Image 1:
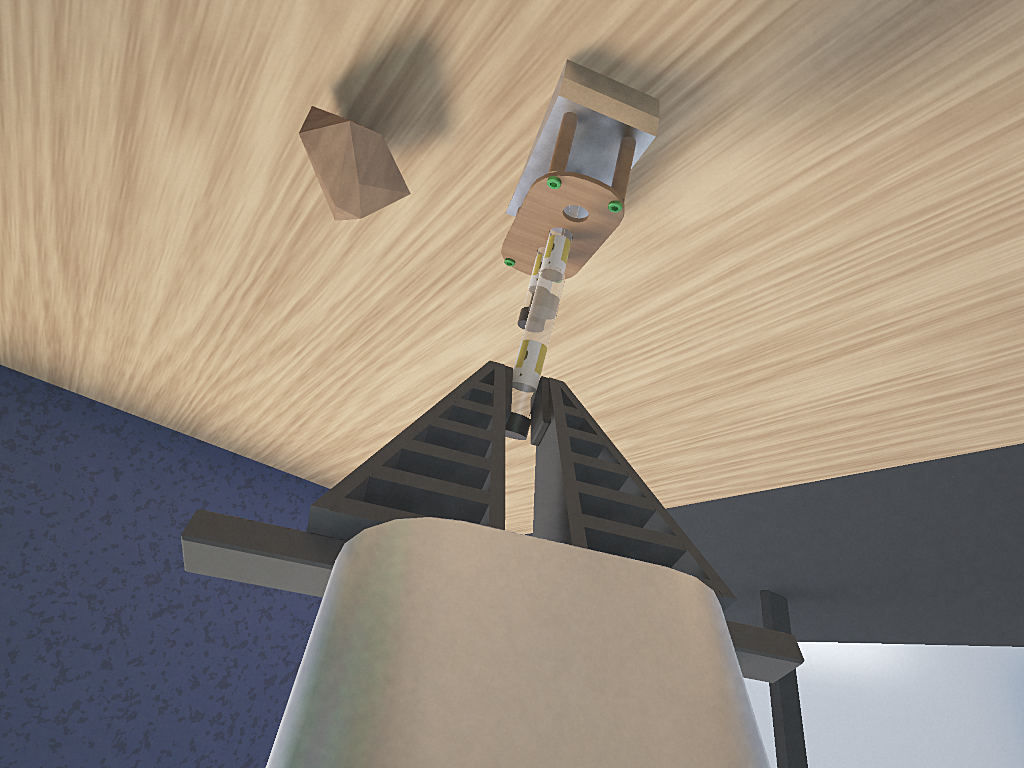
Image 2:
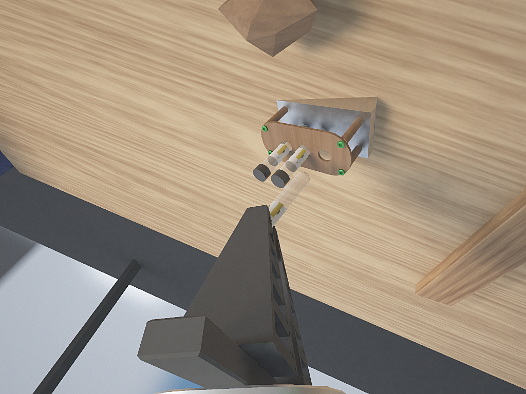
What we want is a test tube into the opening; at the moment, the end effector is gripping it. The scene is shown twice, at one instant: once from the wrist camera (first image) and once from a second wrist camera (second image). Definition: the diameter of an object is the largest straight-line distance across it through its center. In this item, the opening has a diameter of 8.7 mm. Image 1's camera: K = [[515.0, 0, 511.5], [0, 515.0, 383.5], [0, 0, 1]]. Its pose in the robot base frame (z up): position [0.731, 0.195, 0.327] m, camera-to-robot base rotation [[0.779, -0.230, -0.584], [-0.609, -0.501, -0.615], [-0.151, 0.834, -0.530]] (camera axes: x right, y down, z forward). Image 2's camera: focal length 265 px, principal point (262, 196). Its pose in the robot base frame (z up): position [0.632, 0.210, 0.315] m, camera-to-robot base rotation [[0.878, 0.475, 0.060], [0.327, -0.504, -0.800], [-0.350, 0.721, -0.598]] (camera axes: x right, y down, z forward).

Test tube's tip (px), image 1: (555, 268)
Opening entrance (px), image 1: (575, 213)
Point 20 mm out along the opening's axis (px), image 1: (563, 267)
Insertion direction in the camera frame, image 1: [0.23, -0.93, 0.28]
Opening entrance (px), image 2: (324, 155)
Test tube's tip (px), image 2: (306, 174)
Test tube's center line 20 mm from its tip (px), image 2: (286, 197)
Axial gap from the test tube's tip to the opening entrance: 21 mm
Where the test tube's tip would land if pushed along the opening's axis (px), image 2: (324, 152)
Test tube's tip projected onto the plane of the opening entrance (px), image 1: (568, 211)

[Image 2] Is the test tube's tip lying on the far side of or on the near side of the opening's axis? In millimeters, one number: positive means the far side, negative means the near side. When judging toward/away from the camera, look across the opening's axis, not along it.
-2

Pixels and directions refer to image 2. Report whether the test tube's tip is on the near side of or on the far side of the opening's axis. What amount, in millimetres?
Near side, 2 mm

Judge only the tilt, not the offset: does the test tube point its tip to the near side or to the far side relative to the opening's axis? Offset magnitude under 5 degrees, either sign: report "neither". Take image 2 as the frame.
neither

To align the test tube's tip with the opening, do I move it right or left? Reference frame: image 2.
Right
